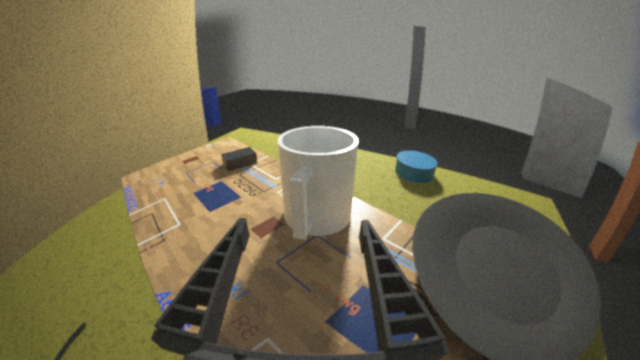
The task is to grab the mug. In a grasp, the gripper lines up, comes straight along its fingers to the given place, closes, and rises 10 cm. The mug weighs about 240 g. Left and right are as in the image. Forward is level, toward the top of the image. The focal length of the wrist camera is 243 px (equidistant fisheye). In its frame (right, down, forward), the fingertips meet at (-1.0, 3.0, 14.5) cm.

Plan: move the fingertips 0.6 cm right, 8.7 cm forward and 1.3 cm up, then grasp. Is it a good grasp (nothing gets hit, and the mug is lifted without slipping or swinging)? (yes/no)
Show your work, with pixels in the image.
Open fingertips: (277, 151) and (354, 152)
Their height above the table: 9.6 cm
Way in: clear.
The fingers overlap it by 0.5 cm from their tips.
They only catch its edge, so the first finger pushes it aside.
Answer: no
